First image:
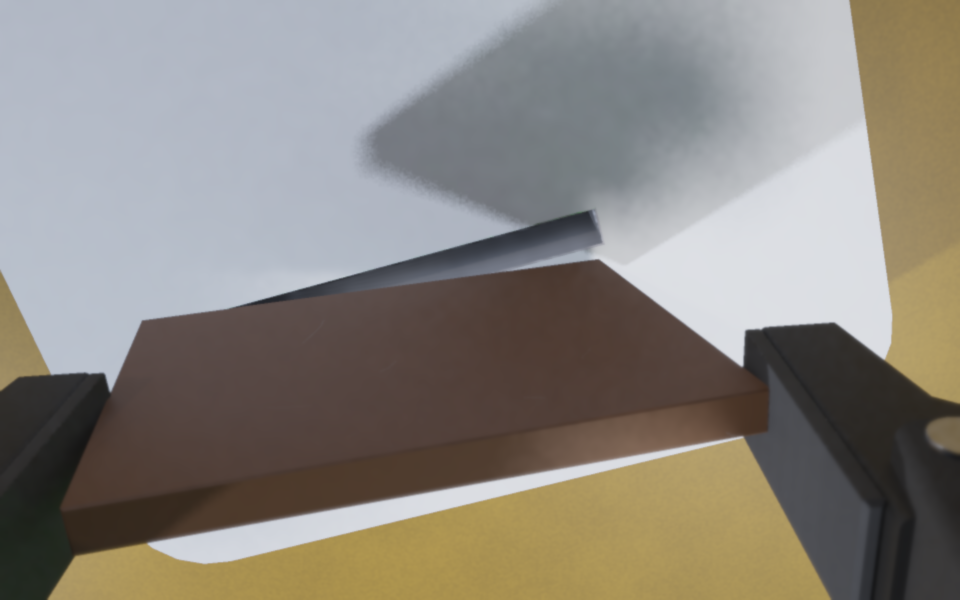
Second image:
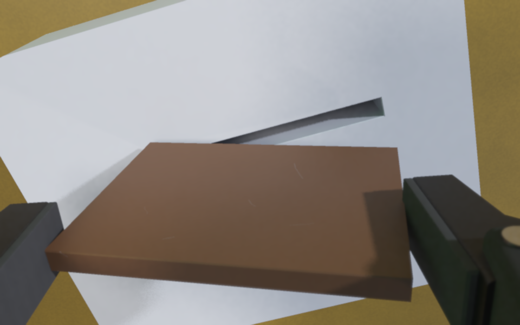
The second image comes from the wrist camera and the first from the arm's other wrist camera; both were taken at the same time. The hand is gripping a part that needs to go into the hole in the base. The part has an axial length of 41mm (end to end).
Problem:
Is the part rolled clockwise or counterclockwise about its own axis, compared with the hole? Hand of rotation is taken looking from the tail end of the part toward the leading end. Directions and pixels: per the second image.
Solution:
Clockwise
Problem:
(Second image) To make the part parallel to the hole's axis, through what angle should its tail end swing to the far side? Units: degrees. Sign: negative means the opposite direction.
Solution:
0
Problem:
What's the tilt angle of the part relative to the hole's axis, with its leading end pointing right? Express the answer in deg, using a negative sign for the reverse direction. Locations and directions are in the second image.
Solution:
13
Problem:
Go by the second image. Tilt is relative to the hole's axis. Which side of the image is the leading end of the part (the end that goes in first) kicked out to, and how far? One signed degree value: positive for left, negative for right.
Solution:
-13°
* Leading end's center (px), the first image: [382, 303]
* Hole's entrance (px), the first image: [389, 282]
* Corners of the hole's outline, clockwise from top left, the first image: [184, 320], [594, 209], [602, 243], [197, 351]
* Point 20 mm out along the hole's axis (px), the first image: [369, 340]
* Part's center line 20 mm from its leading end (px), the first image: [406, 365]
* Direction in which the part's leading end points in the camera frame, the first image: [-0.22, -0.30, 0.93]
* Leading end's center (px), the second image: [267, 152]
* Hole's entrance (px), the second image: [266, 138]
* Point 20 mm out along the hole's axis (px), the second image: [270, 178]
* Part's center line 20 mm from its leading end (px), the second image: [247, 199]
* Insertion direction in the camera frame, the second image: [-0.02, -0.44, 0.90]
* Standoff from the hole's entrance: 8.0 mm
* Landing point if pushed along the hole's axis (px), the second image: [266, 138]
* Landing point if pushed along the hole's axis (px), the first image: [390, 282]
